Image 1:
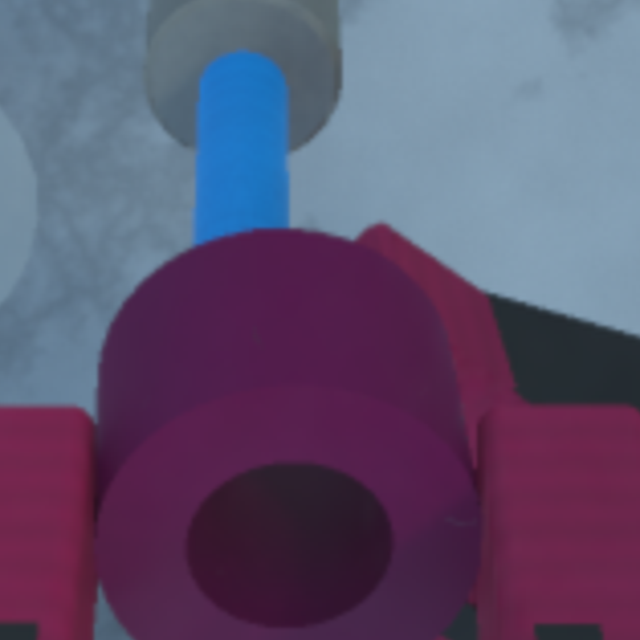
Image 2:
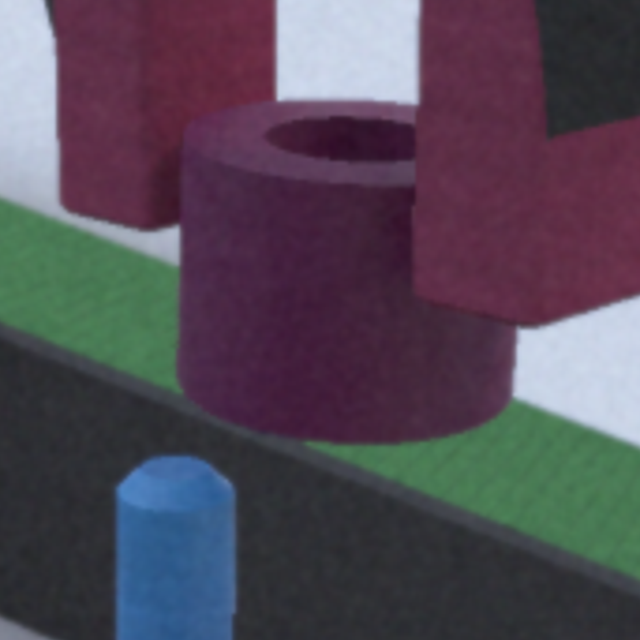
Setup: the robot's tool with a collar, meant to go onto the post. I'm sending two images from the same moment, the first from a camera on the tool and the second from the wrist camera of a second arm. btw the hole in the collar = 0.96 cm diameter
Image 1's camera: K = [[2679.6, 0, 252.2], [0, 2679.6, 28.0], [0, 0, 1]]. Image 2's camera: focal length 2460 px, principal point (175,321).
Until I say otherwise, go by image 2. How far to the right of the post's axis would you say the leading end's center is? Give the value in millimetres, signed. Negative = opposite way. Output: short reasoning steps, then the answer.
Leading end at (343,386), post at (175,468)
Gap along the axis ≈ 2.5 mm
Pushed straight on, it lands at (343,429)
Its miss has a component of 167.4 px to the right
Scale that way ≈ 19.02 px/mm
Offset = 167.4 / 19.02 = 8.8 mm
Final answer: 8.8
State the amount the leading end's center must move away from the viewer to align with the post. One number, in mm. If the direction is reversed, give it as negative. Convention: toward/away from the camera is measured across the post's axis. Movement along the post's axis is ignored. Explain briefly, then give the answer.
Image 2: leading end at (343,386), post at (175,468)
Image 1: leading end at (275,376), post at (239,515)
Let g be the gap along the axis, d the offset away from image 2's camera, and s the offset to the right in image 2
s ≈ 8.8 mm
In image 2 it looks 4.3 mm out along the axis: 0.94 g + 0.34 d - 0.01 s = 4.3
In image 1 it looks -6.9 mm out along the axis: 0.61 g - 0.56 d - 0.56 s = -6.9
Solving: g = 2.4 mm, d = 6.2 mm
Final answer: -6.2
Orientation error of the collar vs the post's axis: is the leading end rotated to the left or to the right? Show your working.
Leading end at (343,386)
10 mm back along its center line: (353,206)
If it were straight, that would be at (347,204)
The difference has a component of 5.6 px to the right
At about 19.17 px/mm, that's 5.6 / 19.17 = 0.3 mm
Its rear end leans asin(0.3 / 10) = 2° that way, so its leading end points to the left
Final answer: Left
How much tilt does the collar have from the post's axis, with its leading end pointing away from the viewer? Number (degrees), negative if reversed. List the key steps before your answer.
If it were straight, the collar would be seen about 72° from end-on
It's seen about 70° from end-on
Its rear end leans 72 - 70 = 2° toward the viewer, so its leading end points away from the viewer
Final answer: 2
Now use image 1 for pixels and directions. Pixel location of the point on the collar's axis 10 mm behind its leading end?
(285,498)
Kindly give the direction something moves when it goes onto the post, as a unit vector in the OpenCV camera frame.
[0.00, -0.46, 0.89]
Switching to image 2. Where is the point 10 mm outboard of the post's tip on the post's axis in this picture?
(175,281)
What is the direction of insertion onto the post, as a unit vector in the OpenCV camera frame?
[0.00, 0.96, 0.29]
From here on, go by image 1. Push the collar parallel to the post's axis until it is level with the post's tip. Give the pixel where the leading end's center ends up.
(275,348)
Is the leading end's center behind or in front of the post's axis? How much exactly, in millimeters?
In front, 10.6 mm
